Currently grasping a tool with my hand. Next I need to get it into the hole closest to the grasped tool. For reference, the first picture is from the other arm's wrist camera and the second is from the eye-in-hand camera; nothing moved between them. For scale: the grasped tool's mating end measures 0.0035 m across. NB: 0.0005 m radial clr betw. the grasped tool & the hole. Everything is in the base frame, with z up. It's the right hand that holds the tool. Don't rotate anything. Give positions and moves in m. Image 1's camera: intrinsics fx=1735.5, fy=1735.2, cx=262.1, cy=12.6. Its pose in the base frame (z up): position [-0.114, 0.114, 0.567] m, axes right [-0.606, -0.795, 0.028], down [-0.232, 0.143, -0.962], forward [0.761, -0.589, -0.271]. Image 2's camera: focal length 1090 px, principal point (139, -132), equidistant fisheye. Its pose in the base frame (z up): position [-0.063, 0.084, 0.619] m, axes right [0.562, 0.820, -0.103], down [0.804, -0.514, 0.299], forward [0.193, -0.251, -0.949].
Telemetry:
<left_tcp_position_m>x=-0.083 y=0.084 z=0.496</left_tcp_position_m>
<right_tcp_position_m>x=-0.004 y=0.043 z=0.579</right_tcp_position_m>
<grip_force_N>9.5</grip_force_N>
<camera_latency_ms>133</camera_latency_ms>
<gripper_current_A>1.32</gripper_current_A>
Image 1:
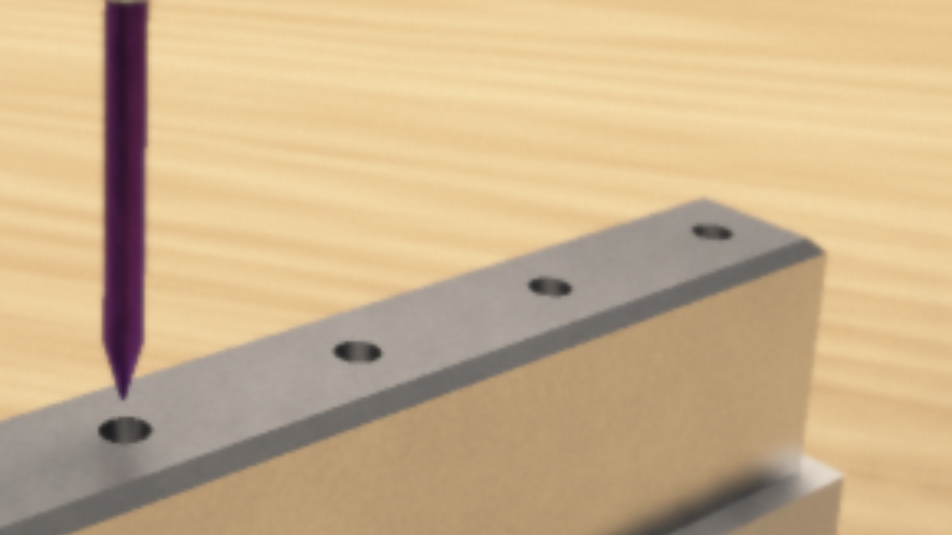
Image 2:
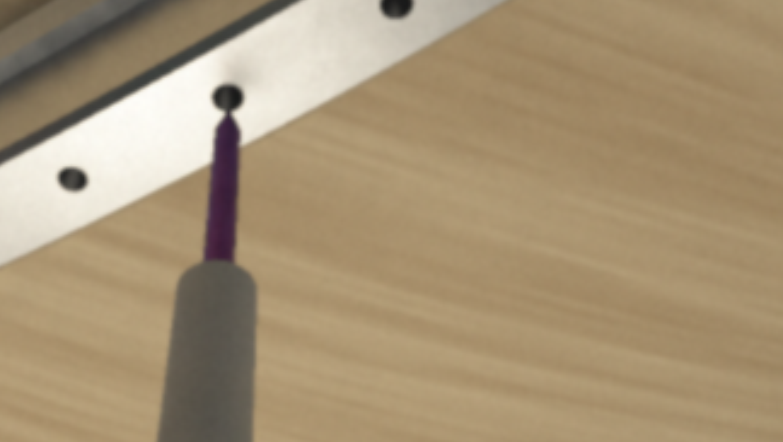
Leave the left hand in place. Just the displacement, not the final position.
x=0.000 y=0.000 z=0.000
